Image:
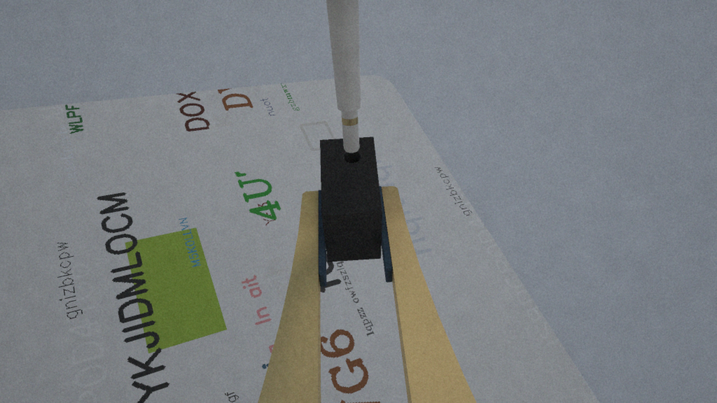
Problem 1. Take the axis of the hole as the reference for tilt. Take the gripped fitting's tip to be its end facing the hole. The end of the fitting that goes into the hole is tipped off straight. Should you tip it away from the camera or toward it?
away
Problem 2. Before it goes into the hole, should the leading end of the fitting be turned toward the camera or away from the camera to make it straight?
away
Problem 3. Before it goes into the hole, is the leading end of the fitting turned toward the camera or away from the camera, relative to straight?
toward
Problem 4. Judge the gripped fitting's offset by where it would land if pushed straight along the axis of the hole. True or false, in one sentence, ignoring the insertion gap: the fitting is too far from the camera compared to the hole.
False, it is not too far from the camera.
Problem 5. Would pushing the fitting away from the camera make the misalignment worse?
No
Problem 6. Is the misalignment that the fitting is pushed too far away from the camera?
No
